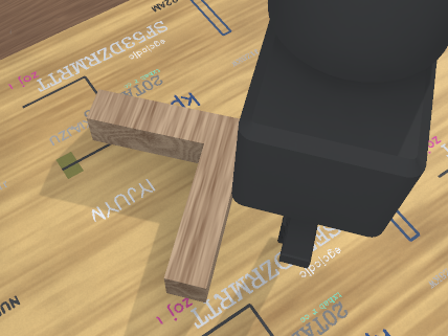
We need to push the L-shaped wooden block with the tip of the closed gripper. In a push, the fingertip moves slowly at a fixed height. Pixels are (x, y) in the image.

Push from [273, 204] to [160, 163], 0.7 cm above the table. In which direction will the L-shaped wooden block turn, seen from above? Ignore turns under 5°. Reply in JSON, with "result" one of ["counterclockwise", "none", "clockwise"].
{"result": "none"}
